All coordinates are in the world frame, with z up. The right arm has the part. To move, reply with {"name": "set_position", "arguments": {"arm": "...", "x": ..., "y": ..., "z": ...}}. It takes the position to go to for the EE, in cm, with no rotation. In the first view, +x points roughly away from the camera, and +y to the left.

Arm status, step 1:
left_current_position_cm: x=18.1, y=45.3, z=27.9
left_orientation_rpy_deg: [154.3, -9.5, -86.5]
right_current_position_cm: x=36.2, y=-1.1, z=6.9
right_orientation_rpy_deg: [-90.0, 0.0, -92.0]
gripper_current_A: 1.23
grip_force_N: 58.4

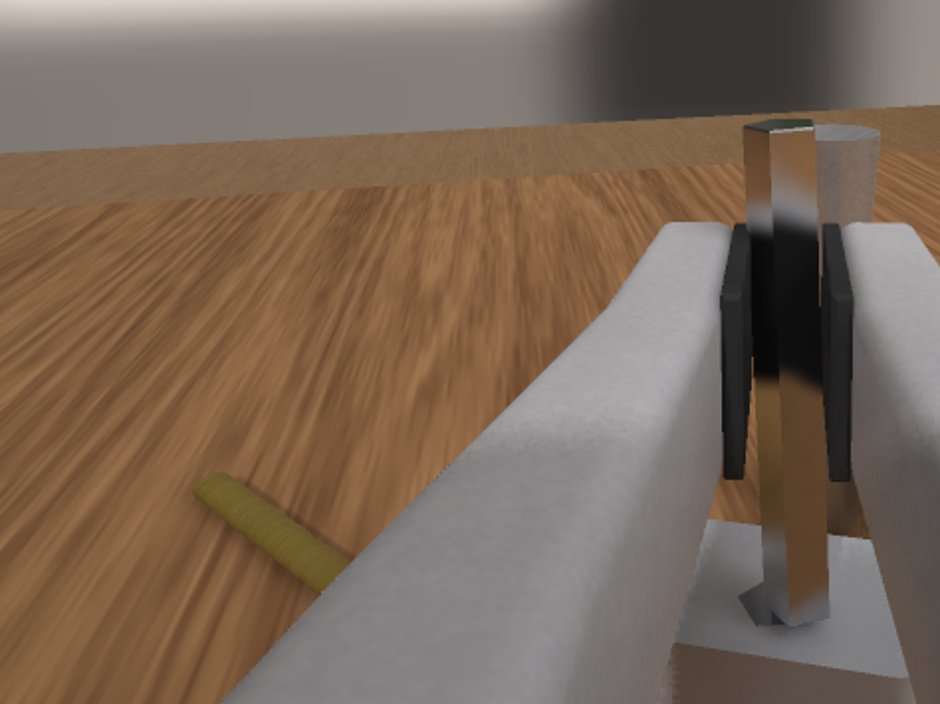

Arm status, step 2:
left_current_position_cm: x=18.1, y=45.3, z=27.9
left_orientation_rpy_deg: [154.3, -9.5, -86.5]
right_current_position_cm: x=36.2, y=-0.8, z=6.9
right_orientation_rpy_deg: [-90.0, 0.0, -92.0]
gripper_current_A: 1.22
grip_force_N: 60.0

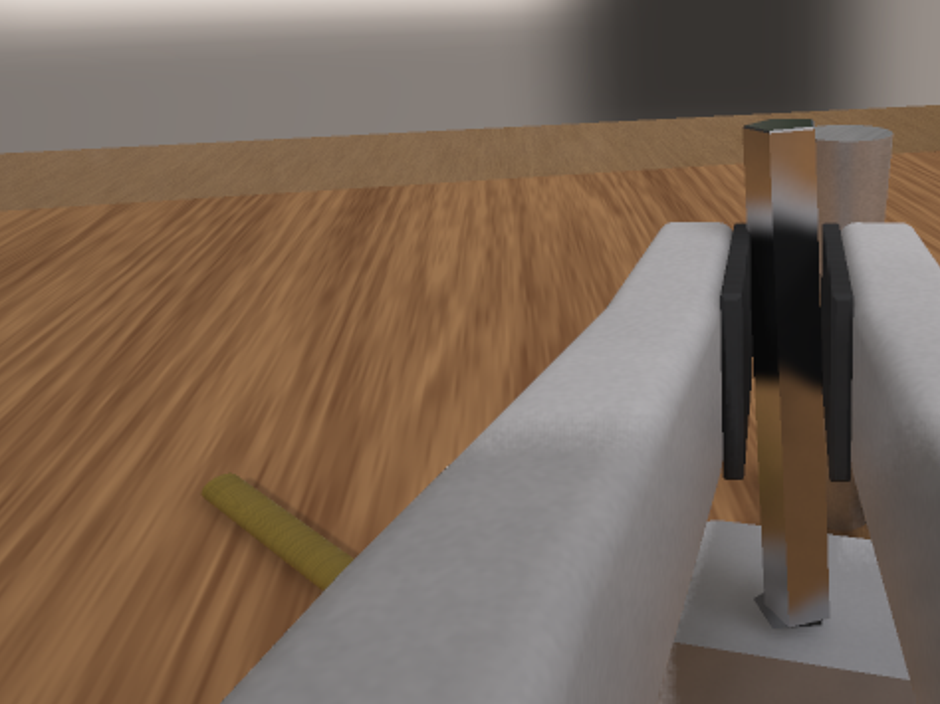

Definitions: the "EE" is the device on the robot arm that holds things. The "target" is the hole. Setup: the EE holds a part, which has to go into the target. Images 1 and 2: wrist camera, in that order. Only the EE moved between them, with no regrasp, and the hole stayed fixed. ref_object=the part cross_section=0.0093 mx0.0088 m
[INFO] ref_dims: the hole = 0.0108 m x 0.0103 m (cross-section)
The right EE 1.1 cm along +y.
{"name": "set_position", "arguments": {"arm": "right", "x": 36.2, "y": 0.3, "z": 6.9}}
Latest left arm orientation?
[154.3, -9.5, -86.5]
